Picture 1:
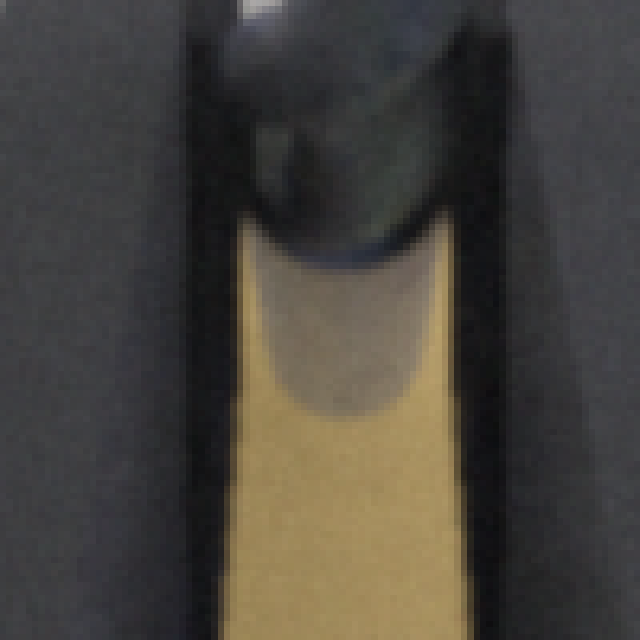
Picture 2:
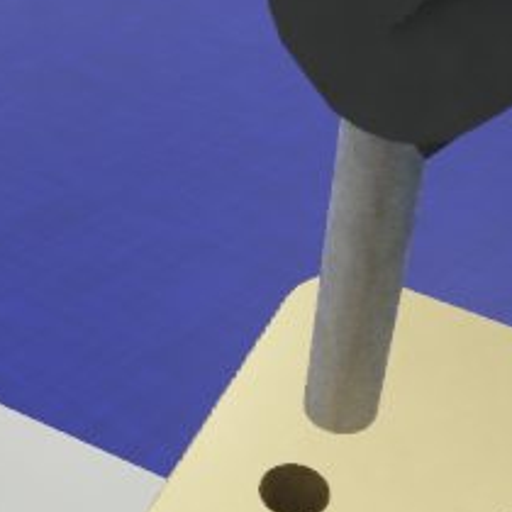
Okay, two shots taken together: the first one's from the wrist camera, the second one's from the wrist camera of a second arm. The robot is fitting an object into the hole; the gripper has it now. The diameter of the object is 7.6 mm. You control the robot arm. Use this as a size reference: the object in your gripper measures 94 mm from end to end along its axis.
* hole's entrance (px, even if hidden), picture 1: (335, 304)
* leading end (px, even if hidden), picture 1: (345, 335)
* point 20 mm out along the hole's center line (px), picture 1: (355, 257)
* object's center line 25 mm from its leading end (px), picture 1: (344, 241)
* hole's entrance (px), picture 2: (294, 491)
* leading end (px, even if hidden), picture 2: (339, 411)
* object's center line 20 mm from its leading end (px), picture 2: (365, 257)
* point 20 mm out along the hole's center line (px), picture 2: (325, 361)
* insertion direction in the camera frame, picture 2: [-0.22, 0.74, 0.63]
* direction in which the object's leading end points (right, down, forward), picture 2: [-0.16, 0.74, 0.65]
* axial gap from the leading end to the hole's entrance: 15 mm
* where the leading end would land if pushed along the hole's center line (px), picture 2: (315, 506)
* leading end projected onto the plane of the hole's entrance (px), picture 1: (331, 364)

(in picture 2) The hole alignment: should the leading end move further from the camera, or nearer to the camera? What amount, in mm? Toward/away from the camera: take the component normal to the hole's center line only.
further, 1 mm

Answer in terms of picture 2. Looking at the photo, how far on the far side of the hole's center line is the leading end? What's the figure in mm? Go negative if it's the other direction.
-1

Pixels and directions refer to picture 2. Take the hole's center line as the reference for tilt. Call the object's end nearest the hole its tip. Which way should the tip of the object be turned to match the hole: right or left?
Left

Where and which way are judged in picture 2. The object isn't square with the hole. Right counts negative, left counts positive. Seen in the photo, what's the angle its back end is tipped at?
4°

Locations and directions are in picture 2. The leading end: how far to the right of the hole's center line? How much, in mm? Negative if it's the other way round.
+3
